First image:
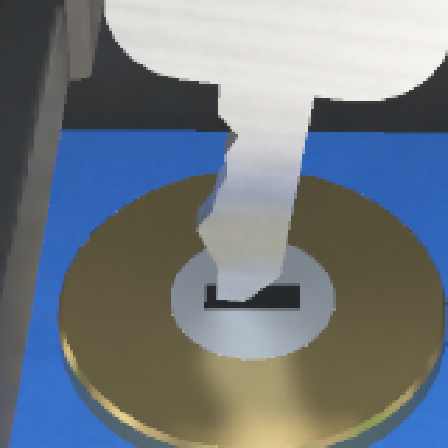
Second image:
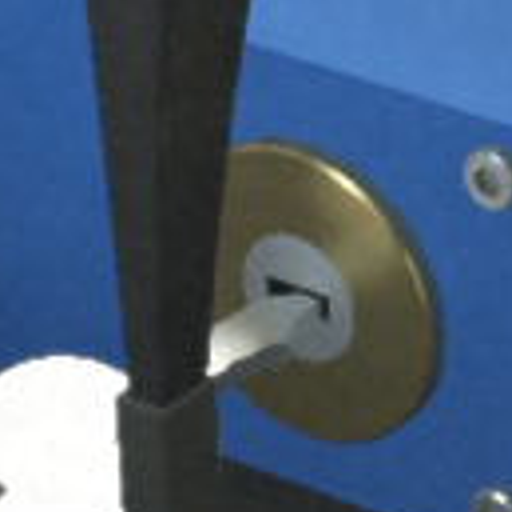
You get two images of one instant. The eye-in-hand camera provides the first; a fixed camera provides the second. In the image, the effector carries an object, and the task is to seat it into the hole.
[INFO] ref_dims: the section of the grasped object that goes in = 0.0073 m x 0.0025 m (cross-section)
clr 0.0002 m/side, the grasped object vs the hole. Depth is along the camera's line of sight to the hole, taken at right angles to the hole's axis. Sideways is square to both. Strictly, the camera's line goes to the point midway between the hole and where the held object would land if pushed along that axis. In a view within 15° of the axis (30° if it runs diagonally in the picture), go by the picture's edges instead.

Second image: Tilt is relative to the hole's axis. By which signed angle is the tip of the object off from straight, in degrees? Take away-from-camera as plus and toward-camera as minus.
-9°
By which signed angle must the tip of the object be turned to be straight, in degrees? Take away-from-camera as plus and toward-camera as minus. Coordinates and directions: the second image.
+9°
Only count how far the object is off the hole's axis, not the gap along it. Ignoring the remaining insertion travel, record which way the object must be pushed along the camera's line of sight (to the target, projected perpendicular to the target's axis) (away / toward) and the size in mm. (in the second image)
Away, 1.1 mm
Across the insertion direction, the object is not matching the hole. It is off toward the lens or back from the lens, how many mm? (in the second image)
Toward the lens, 1.1 mm.
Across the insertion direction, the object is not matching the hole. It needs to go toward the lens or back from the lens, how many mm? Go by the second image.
Back from the lens, 1.1 mm.
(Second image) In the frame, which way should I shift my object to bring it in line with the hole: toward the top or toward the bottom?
top
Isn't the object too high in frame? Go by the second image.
No
